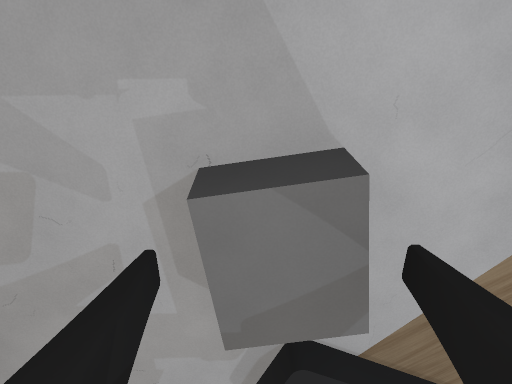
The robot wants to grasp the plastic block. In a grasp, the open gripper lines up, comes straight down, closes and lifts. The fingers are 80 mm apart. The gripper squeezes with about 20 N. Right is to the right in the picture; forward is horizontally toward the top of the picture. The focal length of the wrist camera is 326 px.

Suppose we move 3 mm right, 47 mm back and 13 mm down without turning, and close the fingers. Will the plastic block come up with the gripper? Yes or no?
No
